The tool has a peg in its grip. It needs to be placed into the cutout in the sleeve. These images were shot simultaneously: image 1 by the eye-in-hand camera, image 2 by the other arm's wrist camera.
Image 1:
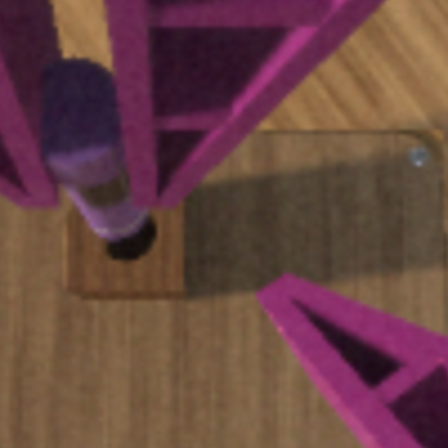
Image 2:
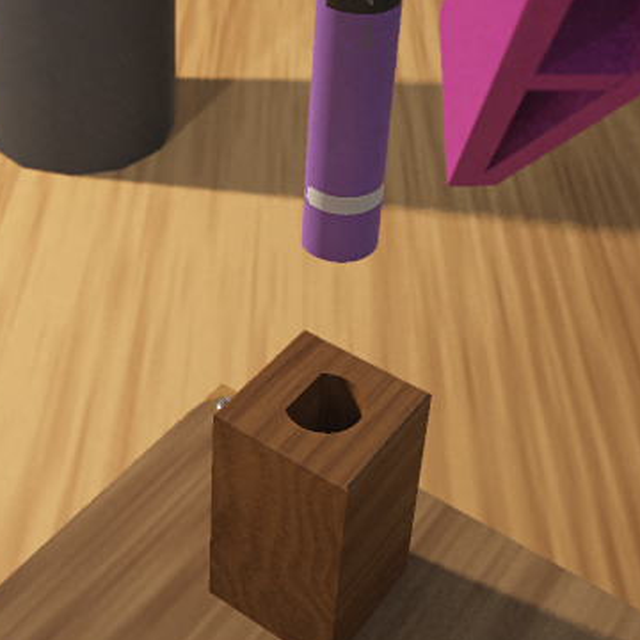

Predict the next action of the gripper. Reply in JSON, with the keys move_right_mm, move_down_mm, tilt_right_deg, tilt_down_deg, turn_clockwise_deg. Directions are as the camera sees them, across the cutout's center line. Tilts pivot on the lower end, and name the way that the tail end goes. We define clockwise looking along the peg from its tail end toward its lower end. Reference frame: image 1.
{"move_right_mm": 0.2, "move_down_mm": 0.3, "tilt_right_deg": 0, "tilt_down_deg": 0, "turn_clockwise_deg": 0}
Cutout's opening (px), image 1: (125,230)
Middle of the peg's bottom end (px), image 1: (115,206)
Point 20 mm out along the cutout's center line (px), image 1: (119,215)
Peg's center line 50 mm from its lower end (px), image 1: (85,138)
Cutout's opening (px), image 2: (324,402)
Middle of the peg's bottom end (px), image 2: (338,237)
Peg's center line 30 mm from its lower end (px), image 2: (356,18)
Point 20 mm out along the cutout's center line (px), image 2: (334,285)
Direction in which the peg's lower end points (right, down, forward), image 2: [-0.04, 0.85, 0.52]
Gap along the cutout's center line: 27.2 mm
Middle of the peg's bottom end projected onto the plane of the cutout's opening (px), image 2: (324,400)
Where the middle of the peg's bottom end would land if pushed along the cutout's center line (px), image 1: (124,228)
